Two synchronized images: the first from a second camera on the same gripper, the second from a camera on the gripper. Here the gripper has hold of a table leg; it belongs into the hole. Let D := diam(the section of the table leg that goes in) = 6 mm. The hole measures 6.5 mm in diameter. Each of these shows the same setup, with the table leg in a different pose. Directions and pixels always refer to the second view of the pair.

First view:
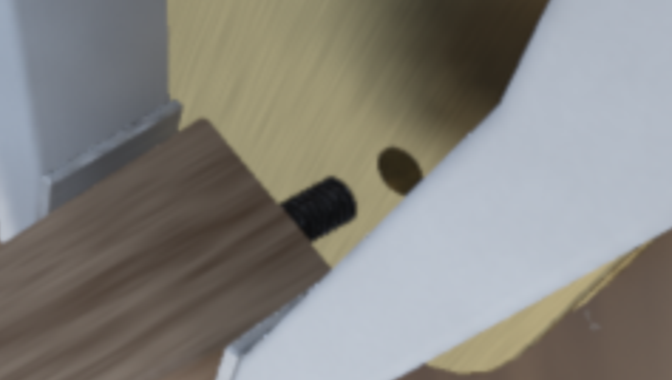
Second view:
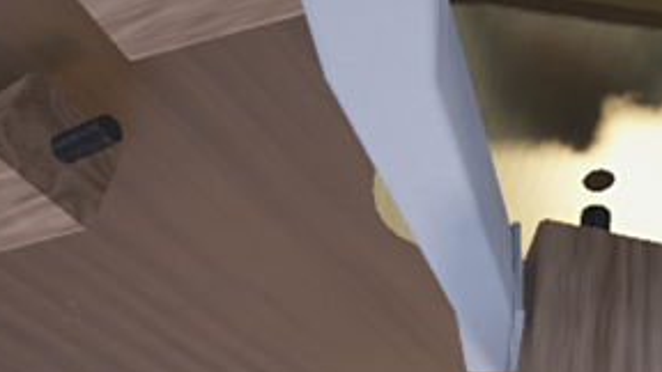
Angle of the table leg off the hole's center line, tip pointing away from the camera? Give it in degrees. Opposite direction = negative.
-4
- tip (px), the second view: (596, 212)
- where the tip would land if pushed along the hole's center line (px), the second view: (592, 180)

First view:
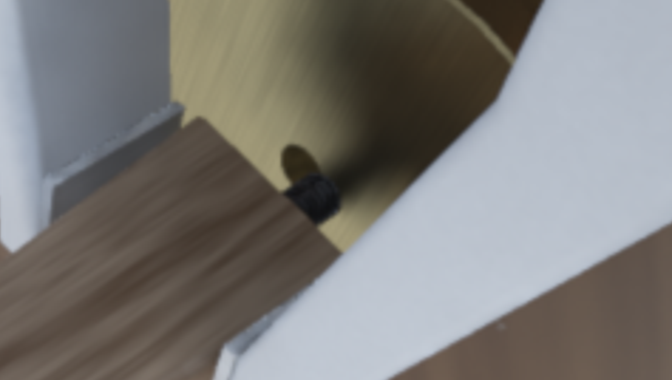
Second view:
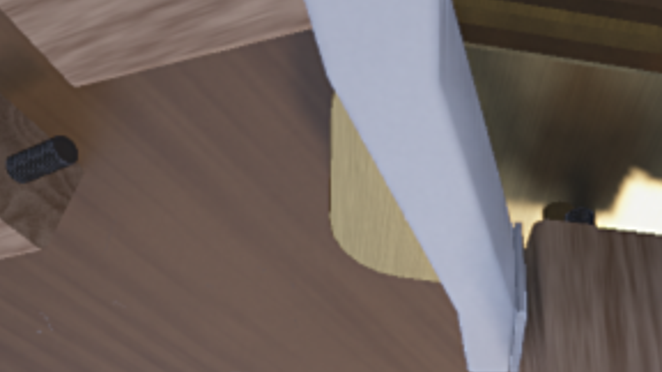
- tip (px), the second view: (580, 217)
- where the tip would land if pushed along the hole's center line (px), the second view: (580, 216)

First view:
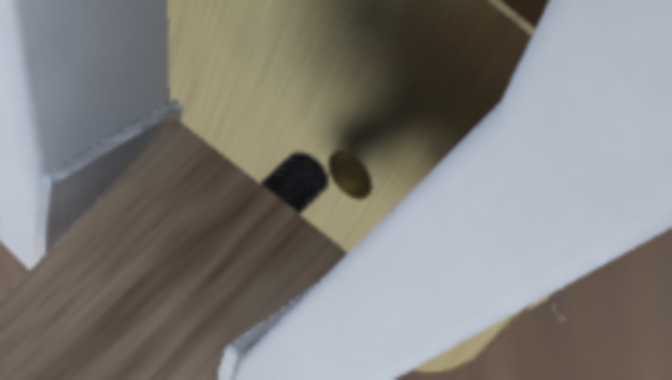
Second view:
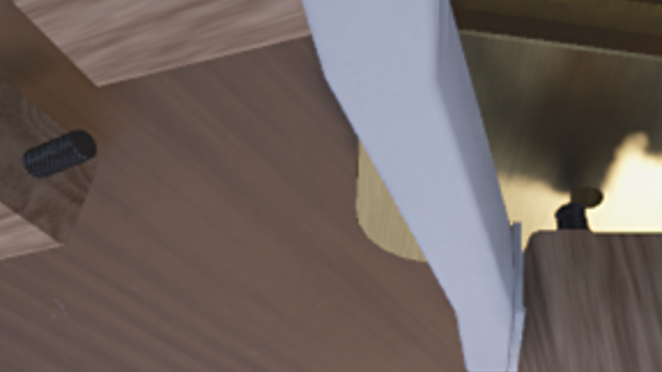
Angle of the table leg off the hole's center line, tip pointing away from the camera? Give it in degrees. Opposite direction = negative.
-4
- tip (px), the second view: (569, 211)
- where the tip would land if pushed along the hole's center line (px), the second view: (568, 198)

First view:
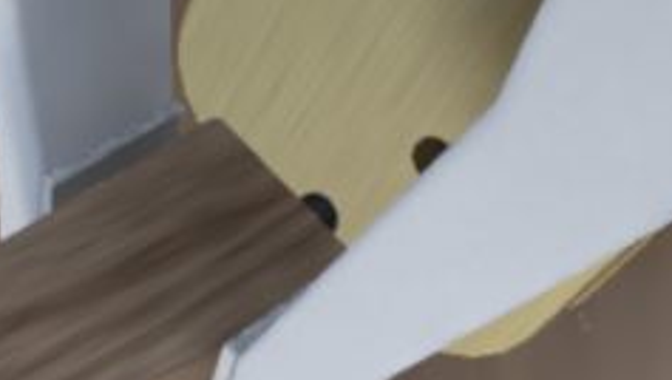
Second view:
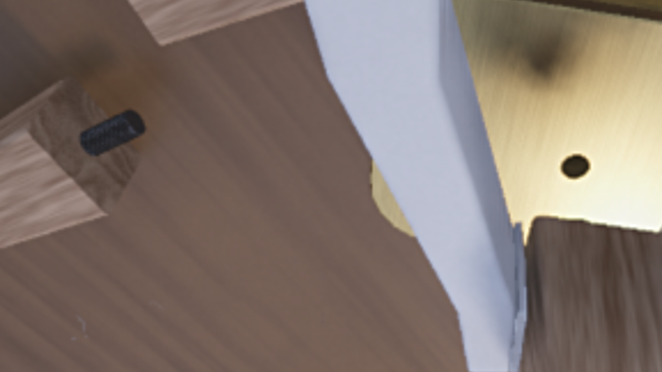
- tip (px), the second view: (578, 229)
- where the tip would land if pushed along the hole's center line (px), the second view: (569, 167)

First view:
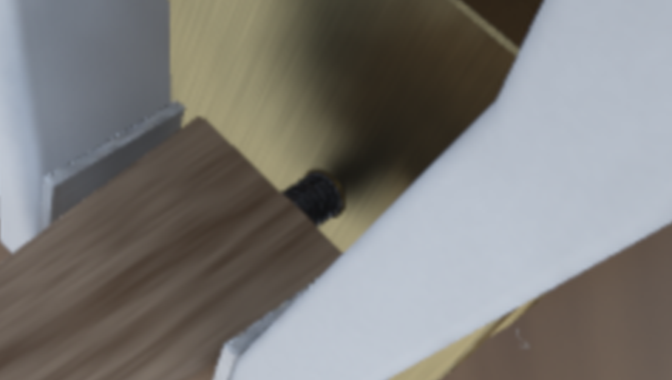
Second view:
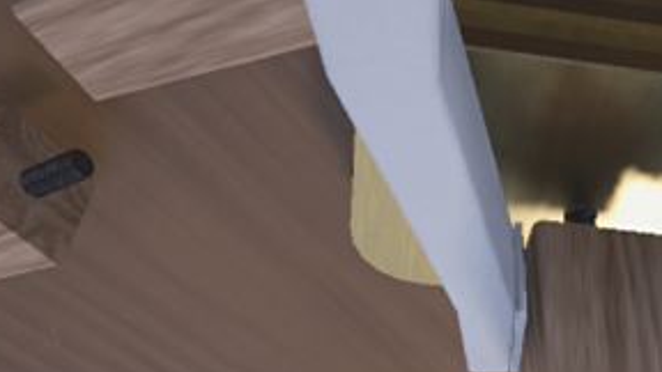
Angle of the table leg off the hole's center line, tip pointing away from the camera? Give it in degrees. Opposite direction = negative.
0
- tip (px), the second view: (580, 217)
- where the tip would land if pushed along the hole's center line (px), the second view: (580, 217)
